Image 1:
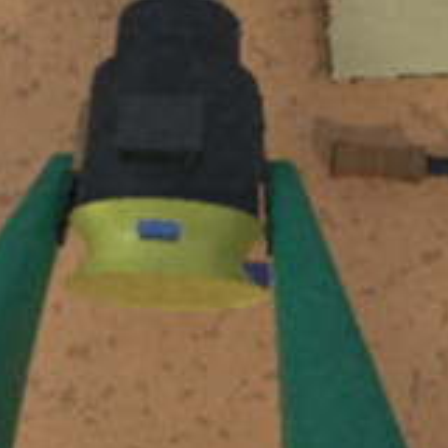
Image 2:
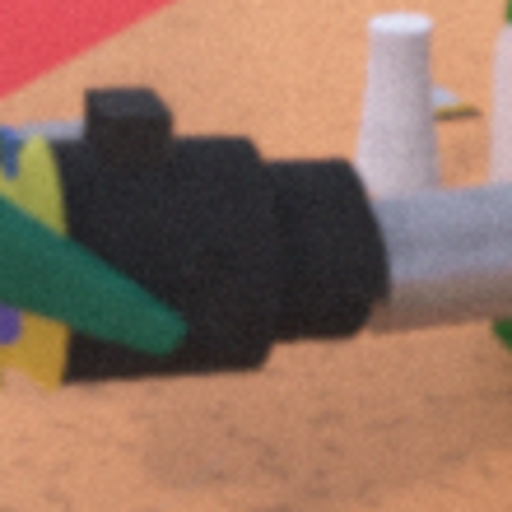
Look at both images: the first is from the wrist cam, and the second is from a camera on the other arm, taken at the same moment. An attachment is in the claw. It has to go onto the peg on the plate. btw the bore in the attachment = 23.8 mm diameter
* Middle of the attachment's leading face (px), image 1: (179, 27)
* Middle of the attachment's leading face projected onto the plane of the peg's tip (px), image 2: (357, 246)
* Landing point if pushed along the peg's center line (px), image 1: (179, 19)
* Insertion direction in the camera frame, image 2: [0.98, -0.12, 0.18]
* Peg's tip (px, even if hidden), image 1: (177, 28)
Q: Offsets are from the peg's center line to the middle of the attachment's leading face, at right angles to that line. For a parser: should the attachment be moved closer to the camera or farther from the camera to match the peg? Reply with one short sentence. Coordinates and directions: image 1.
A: It should be moved farther from the camera.
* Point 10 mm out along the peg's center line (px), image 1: (174, 65)
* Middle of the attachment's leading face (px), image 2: (345, 248)
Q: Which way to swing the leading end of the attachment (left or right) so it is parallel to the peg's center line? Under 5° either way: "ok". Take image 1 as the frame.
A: ok
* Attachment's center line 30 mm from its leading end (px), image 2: (160, 257)
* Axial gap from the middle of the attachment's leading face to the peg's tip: 2.1 mm
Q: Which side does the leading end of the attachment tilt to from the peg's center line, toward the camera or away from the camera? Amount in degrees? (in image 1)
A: Away, 4°
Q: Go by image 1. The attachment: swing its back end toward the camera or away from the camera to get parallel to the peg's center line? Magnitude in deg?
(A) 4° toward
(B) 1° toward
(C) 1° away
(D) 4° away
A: D
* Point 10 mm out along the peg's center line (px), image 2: (295, 276)
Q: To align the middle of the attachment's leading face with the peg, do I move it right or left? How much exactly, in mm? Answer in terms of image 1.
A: Left, 0.5 mm
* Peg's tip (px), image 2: (355, 269)
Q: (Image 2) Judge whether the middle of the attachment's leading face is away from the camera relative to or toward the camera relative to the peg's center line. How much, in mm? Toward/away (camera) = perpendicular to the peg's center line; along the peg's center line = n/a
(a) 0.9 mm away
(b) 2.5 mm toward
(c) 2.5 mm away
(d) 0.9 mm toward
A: b
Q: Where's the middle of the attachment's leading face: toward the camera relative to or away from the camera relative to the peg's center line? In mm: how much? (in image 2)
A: Toward, 2.5 mm
